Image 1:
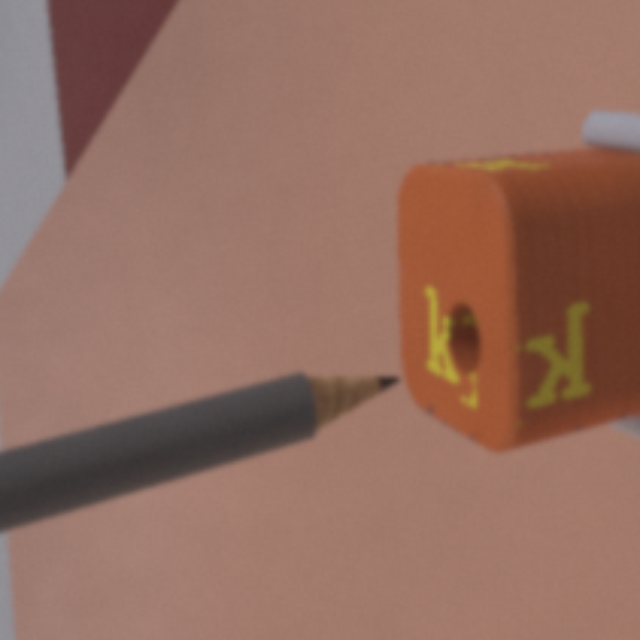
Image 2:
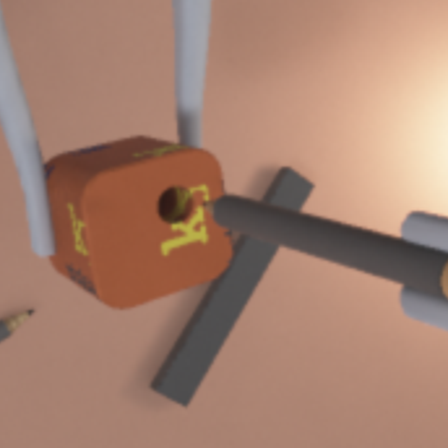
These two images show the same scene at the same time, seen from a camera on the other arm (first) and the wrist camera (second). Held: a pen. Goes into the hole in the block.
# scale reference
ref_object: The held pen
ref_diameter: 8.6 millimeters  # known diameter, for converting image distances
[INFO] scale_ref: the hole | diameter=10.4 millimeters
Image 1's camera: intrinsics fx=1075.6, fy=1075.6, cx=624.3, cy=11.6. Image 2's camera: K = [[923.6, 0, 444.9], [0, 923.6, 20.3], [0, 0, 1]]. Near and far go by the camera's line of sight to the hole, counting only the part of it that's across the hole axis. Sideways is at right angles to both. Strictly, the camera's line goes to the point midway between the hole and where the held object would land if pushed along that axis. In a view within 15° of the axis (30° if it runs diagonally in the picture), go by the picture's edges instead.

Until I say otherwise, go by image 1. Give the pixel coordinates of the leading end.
(398, 379)
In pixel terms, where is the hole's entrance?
(464, 337)
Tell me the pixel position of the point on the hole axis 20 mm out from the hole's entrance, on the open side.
(329, 364)
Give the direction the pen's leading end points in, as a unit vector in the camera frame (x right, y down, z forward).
[0.82, -0.07, 0.57]
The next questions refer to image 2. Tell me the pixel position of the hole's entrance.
(175, 204)
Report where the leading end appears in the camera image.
(203, 203)
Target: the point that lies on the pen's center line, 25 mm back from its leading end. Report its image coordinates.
(251, 217)
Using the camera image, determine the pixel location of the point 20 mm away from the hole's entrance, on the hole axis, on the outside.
(205, 215)
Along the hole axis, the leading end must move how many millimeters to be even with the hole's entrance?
10.5 mm
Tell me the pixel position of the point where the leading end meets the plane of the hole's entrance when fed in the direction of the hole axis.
(187, 198)
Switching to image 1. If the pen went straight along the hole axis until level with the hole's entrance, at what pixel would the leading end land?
(467, 364)
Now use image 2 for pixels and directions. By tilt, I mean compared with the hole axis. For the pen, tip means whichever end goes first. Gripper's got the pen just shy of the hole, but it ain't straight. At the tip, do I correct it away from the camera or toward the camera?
Away
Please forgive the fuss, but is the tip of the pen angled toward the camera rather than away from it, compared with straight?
Yes
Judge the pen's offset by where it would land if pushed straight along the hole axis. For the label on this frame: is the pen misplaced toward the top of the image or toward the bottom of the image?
Top
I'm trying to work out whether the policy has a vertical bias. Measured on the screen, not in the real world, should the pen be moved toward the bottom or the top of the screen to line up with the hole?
Bottom
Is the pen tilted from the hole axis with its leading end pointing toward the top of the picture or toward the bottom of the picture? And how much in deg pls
1° down
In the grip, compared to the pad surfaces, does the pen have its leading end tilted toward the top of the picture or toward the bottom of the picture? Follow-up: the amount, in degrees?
0°
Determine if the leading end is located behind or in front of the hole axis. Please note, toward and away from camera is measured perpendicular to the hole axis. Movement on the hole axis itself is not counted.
behind
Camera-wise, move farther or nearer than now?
Nearer
